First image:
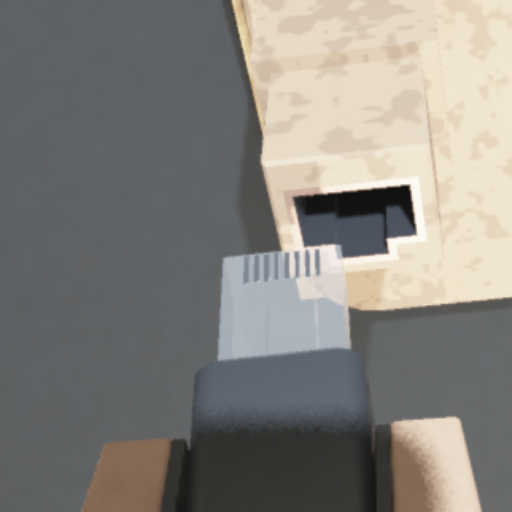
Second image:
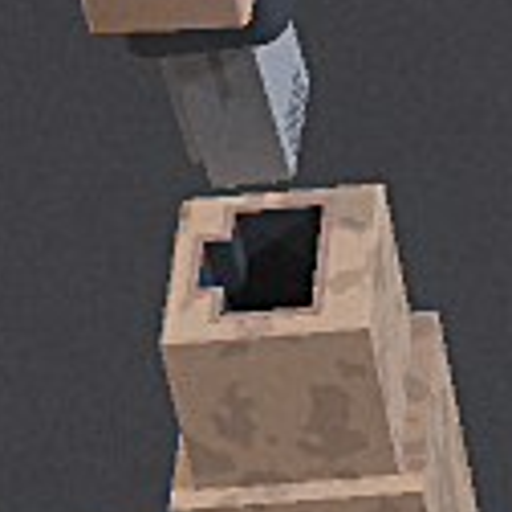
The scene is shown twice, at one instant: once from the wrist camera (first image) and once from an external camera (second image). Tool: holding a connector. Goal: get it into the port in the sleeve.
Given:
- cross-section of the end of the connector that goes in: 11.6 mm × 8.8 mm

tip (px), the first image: (286, 272)
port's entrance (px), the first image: (356, 216)
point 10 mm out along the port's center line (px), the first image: (356, 285)
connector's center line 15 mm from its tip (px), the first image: (287, 396)
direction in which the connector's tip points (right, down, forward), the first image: [-0.07, -0.59, 0.80]
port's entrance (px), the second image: (272, 259)
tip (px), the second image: (261, 135)
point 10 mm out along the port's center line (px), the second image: (250, 161)
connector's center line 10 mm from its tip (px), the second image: (232, 41)
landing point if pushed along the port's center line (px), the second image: (276, 201)
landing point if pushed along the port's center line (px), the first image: (289, 225)
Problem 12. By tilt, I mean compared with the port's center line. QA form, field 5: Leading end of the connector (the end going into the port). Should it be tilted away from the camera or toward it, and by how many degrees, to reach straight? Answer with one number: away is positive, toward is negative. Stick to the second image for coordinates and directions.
-2°
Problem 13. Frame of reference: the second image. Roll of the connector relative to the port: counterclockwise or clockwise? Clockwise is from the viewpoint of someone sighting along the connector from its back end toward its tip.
clockwise
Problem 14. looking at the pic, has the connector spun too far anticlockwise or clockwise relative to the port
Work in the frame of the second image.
clockwise
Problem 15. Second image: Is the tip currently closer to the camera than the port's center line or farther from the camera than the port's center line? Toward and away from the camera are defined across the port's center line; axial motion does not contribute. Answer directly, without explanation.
farther
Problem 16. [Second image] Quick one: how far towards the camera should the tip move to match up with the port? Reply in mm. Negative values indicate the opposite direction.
+7.0
